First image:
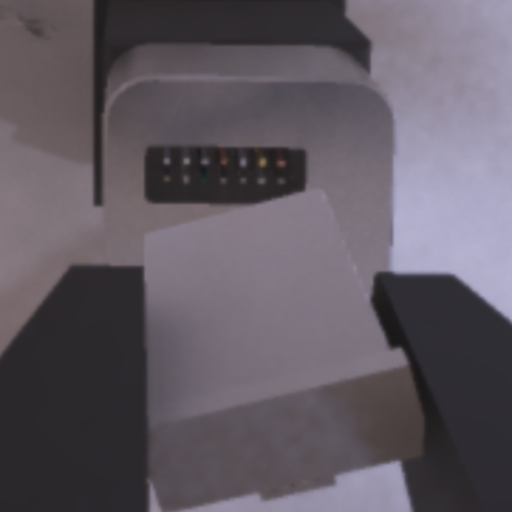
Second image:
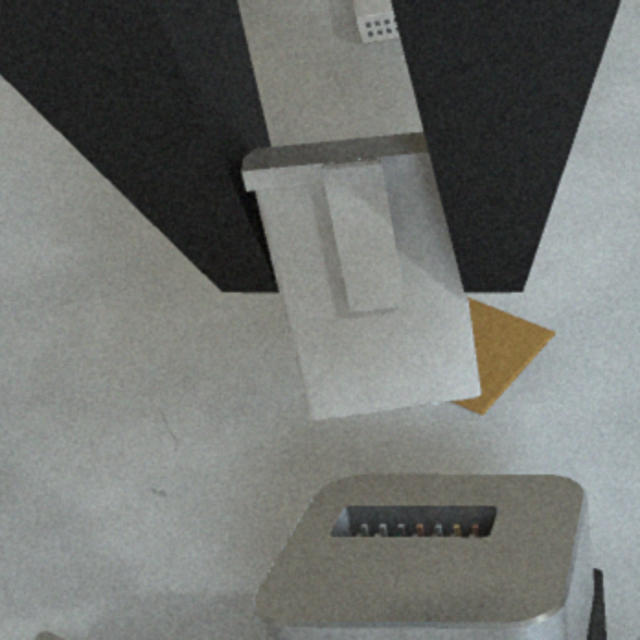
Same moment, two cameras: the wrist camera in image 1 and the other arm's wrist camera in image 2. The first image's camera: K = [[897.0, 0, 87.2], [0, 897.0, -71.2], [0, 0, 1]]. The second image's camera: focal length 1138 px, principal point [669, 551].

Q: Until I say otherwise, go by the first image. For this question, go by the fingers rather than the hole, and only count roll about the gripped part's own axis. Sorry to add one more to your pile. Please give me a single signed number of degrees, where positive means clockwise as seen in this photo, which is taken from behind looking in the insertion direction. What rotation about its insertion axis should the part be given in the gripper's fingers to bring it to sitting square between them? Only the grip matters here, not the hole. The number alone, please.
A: 18
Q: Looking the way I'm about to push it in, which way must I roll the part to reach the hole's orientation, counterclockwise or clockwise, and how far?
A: Clockwise, 18°.
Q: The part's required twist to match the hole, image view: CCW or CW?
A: CW
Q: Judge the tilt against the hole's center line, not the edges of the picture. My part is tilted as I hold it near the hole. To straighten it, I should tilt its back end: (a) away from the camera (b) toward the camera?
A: b
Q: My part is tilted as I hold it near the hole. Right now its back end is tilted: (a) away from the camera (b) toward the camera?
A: a
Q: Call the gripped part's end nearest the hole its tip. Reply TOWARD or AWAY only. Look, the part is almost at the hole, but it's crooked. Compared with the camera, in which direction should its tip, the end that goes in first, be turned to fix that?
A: AWAY
